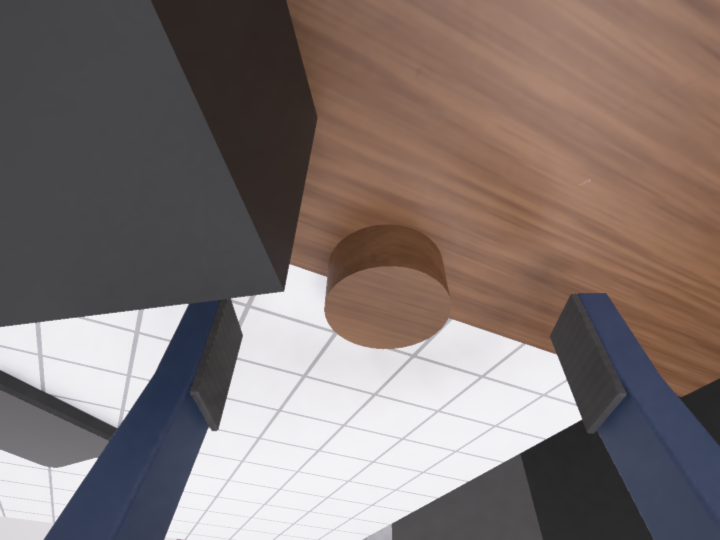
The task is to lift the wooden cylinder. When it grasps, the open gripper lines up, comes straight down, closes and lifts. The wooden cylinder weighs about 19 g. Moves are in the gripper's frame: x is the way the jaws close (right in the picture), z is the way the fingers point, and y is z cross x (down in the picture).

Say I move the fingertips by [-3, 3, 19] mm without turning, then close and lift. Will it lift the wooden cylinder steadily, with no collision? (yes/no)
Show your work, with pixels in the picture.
Open fingertips: [242, 278] and [530, 278]
Their height above the table: 9 mm
Way in: clear.
The fingers overlap it by 12 mm from their tips.
Width at the pads: 43 mm
Once gripped, the pads press on it head-on.
Weight: about 19 g
Center of mass: [386, 289], 4 mm horizontally from the middle of where it's gripped
The pads can hold that.
Answer: yes
